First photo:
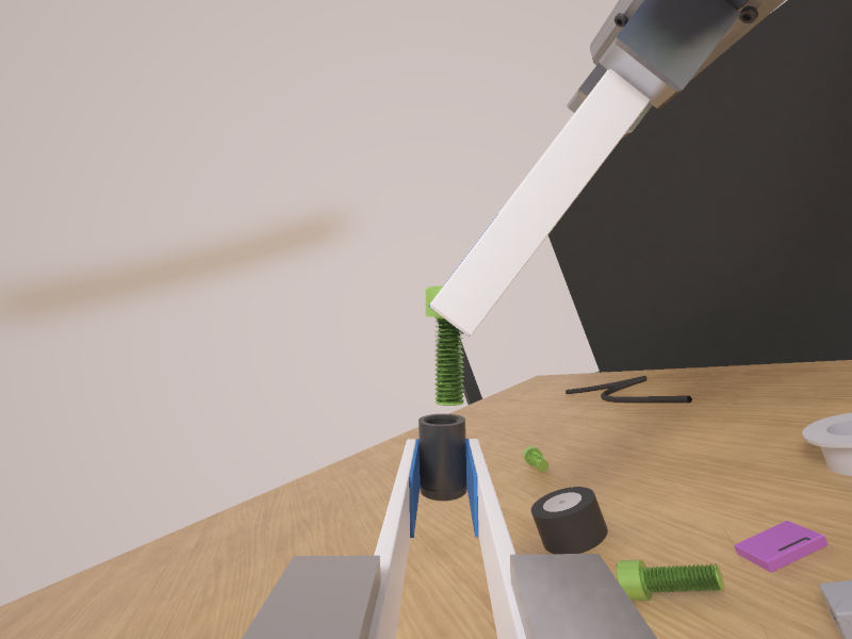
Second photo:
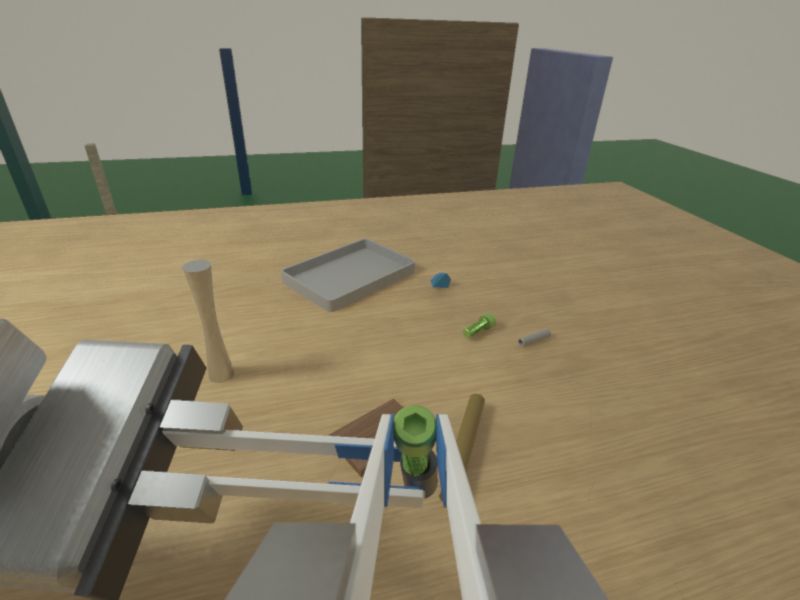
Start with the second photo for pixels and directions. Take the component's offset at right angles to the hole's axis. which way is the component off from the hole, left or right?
left
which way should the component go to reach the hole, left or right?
right
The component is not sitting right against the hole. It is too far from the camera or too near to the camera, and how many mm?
Too near to the camera, by 2.5 mm.
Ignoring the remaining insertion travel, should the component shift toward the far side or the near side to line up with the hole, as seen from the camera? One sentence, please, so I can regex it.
It should shift toward the far side.
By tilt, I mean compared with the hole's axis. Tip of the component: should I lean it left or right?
Right.
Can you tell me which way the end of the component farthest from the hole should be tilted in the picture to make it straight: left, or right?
Left
